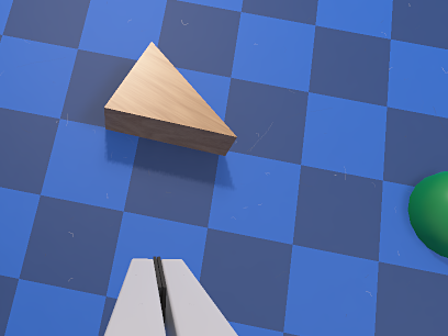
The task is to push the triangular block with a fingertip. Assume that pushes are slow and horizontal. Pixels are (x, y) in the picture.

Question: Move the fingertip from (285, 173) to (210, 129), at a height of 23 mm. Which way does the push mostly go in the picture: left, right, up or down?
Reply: left

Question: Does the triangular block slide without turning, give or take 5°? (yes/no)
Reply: yes
